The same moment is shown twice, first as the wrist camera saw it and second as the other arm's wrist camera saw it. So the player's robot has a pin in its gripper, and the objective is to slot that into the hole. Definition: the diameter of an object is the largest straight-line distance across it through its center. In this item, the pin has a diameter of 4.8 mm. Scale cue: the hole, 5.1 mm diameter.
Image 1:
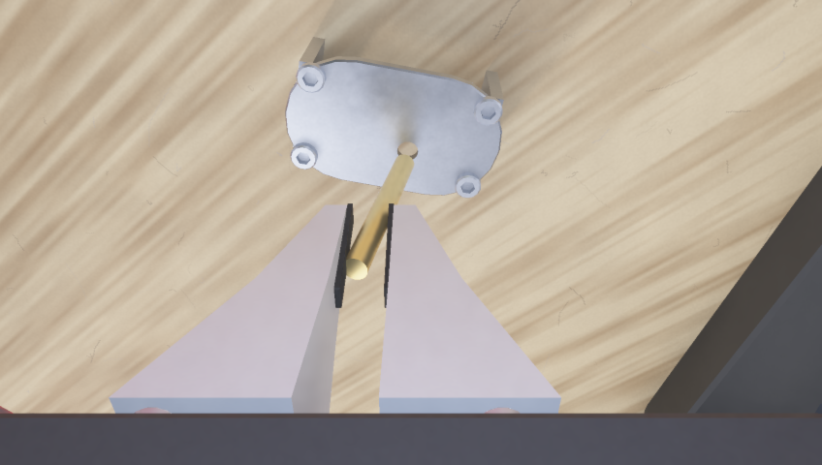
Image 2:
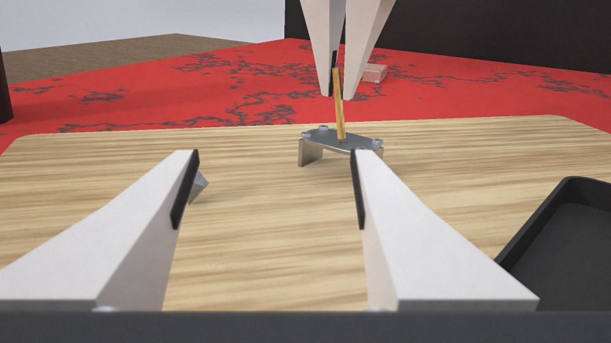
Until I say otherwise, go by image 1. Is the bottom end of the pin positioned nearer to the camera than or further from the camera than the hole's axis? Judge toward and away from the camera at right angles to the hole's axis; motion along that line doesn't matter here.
further

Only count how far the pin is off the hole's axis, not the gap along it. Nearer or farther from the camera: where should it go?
nearer

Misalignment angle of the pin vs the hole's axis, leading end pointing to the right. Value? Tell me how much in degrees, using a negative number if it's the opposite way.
+10

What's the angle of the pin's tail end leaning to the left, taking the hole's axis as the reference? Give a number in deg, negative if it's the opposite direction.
+10
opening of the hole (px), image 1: (407, 151)
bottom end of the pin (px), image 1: (404, 163)
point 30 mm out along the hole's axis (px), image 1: (400, 219)
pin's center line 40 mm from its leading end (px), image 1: (358, 262)
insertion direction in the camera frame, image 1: [0.04, -0.57, 0.82]
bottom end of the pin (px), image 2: (341, 138)
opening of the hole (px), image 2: (343, 142)
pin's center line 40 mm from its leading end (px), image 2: (336, 71)
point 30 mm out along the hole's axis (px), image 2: (347, 94)
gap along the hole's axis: 3.2 mm
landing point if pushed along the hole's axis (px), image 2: (341, 143)
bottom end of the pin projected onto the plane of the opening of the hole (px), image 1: (405, 157)
